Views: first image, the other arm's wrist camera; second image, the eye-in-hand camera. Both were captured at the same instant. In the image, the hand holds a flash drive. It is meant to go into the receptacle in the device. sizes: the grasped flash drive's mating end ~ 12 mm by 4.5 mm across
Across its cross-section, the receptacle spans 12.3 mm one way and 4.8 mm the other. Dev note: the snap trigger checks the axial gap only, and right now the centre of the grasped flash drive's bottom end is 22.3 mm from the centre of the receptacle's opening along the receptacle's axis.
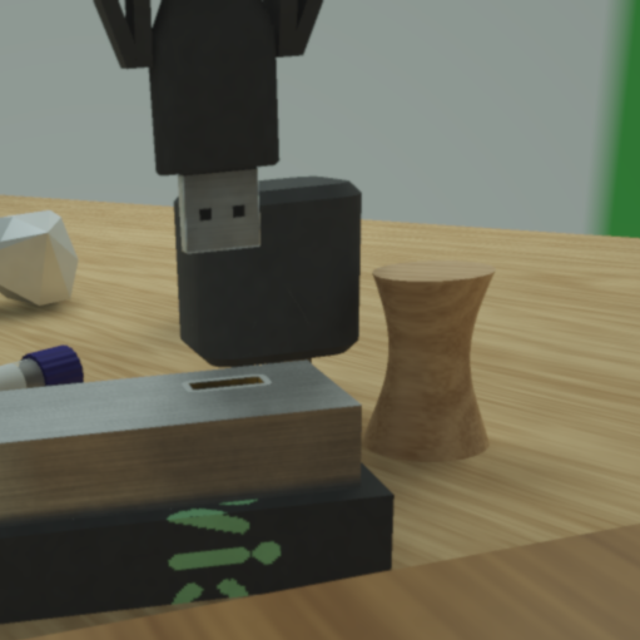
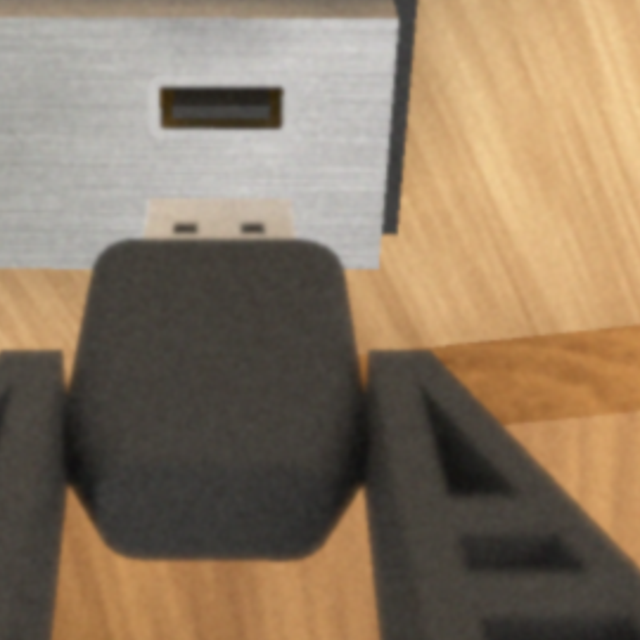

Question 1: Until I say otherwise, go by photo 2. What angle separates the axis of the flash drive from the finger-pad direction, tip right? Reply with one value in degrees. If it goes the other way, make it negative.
1
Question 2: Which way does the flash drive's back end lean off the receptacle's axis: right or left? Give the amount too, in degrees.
0°
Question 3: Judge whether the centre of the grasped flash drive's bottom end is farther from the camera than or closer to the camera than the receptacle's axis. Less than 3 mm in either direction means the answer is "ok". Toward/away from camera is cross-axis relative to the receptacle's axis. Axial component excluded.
ok
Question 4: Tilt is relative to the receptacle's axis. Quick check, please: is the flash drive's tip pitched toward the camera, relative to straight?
No
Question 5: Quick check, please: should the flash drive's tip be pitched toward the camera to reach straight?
Yes
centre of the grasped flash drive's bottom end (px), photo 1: (221, 249)
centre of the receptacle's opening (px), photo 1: (226, 383)
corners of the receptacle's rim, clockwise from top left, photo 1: (188, 383), (258, 376), (265, 383), (193, 390)
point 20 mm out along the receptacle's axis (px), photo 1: (222, 263)
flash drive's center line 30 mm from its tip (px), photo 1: (210, 45)
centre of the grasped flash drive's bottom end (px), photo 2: (219, 221)
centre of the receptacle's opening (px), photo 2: (221, 107)
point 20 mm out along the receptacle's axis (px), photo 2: (221, 208)
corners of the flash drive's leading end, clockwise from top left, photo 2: (147, 196), (292, 197), (290, 245), (148, 244)
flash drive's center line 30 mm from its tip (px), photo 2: (215, 437)
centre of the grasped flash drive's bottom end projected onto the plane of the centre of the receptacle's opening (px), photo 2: (220, 107)
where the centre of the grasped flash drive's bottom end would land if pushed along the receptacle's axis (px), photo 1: (225, 383)
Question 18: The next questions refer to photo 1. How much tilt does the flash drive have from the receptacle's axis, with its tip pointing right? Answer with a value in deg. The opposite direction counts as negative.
1
